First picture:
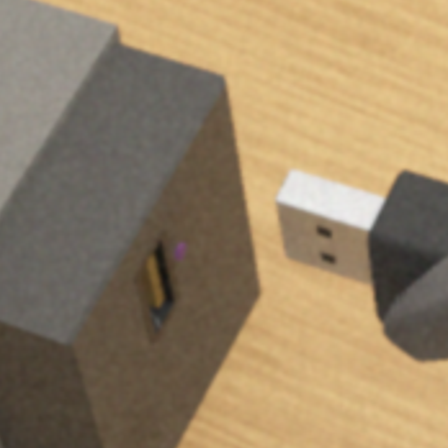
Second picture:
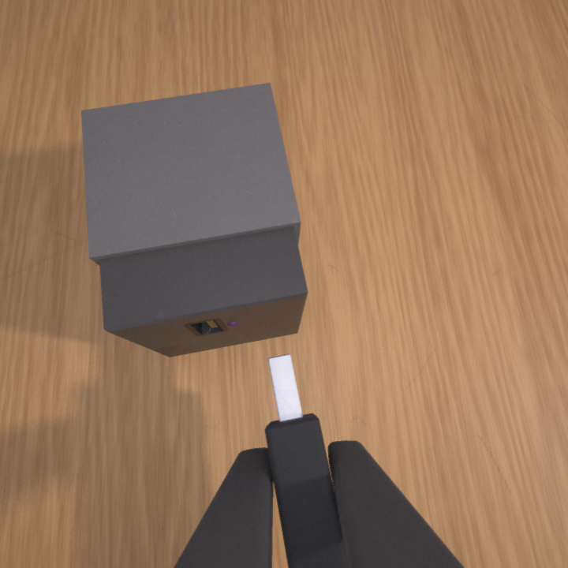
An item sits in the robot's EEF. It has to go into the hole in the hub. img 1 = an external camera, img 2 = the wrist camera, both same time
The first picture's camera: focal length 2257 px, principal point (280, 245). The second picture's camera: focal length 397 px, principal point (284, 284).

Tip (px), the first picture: (287, 214)
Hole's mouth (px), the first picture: (158, 288)
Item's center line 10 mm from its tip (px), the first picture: (370, 240)
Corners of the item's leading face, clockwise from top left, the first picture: (290, 167), (300, 227), (284, 259), (273, 199)
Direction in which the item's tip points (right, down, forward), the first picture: [-0.91, -0.29, 0.30]
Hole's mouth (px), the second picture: (207, 327)
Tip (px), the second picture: (280, 358)
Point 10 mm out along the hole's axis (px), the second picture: (214, 375)
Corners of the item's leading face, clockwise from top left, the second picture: (267, 357), (290, 353), (291, 359), (271, 363)
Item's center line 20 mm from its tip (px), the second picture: (299, 462)
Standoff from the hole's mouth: 9 mm
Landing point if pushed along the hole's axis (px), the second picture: (272, 315)
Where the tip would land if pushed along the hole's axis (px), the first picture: (212, 189)
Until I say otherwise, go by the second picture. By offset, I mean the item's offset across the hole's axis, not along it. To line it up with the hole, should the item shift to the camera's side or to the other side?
the other side
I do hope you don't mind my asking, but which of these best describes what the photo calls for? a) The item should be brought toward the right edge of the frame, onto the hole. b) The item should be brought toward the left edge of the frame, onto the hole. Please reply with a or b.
b
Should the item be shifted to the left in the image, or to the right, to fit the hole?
It should be shifted to the left.
